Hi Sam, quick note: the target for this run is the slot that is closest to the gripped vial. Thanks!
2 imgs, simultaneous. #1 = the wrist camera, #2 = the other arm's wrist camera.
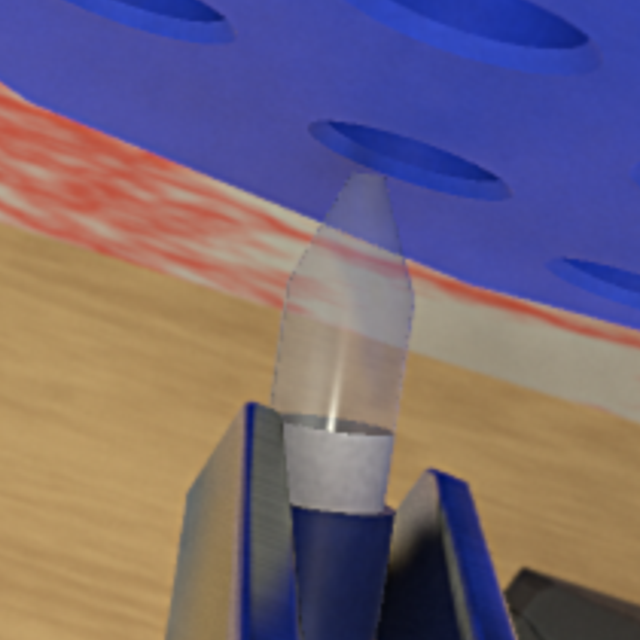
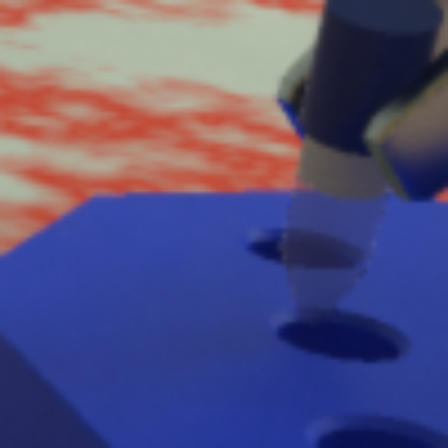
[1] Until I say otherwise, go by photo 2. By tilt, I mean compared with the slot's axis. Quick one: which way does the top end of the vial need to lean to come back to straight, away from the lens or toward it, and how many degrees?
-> Away from the lens, 14.7°

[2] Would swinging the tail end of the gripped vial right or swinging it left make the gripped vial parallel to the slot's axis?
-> left
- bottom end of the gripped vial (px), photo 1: (368, 174)
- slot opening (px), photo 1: (409, 161)
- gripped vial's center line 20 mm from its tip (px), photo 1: (326, 452)
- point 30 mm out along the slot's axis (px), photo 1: (269, 568)
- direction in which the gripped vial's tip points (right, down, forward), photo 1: [0.14, -0.98, -0.14]
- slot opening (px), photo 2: (339, 333)
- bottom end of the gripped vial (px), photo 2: (310, 317)
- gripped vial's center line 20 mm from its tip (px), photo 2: (348, 158)
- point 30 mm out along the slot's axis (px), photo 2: (387, 59)
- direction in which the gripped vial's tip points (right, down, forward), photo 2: [-0.04, 0.83, 0.55]
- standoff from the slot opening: 1.4 mm
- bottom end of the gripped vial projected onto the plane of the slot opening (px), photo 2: (308, 329)
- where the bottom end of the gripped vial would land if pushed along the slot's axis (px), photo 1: (374, 156)
